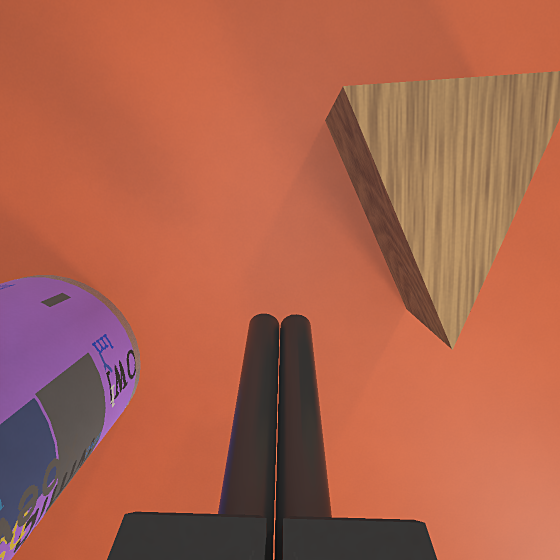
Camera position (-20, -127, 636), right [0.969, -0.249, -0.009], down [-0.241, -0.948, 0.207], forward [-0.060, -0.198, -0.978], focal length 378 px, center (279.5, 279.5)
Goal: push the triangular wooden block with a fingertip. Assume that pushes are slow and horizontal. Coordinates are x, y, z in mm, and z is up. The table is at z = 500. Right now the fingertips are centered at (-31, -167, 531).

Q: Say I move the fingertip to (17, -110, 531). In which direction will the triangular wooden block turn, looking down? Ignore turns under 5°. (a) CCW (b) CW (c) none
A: b
